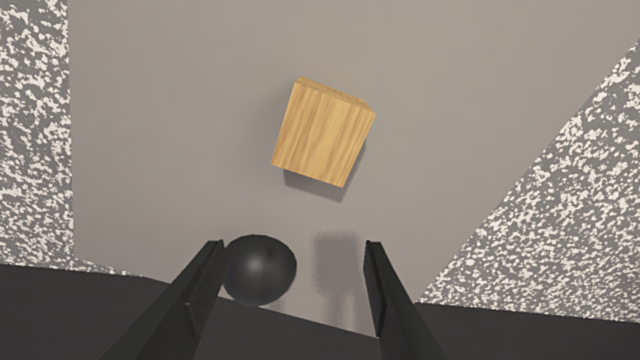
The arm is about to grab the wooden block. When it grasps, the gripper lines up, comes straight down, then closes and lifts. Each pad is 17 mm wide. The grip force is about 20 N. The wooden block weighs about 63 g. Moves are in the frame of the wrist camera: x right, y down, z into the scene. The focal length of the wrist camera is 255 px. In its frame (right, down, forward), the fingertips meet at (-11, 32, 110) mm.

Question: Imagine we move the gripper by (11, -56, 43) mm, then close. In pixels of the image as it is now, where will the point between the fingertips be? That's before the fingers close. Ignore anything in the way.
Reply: (320, 139)

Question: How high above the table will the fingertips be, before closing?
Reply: 40 mm

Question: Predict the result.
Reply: It's held firmly, and lifts cleanly.

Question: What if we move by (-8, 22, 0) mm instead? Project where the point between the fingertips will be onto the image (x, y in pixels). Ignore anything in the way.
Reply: (276, 305)

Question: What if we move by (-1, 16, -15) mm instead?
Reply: (287, 309)

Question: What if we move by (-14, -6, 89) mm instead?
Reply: (288, 213)

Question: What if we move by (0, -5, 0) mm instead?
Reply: (295, 242)
